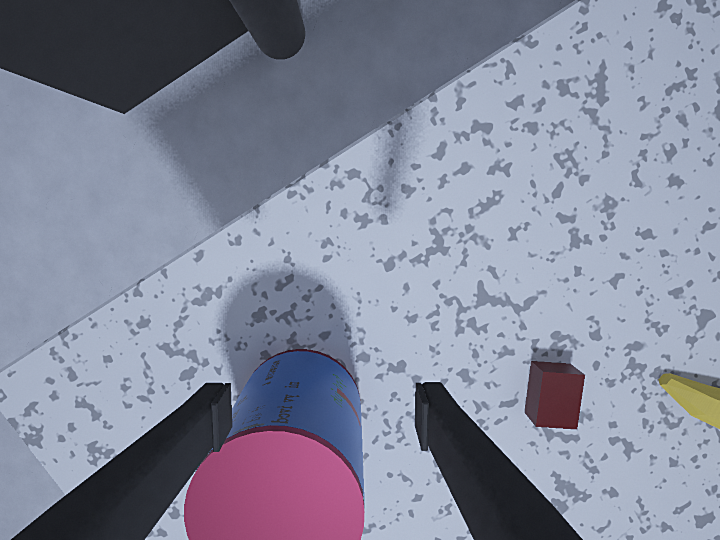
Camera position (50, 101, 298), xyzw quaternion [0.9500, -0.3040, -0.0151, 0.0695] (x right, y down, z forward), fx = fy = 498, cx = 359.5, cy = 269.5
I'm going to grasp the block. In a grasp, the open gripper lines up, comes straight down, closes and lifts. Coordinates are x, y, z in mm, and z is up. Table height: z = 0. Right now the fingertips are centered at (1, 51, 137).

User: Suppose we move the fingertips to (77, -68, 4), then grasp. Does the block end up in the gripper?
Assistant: Yes

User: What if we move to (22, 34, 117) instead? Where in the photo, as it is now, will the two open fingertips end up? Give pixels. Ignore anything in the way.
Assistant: (315, 387) and (478, 386)

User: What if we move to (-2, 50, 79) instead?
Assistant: (257, 357) and (394, 357)
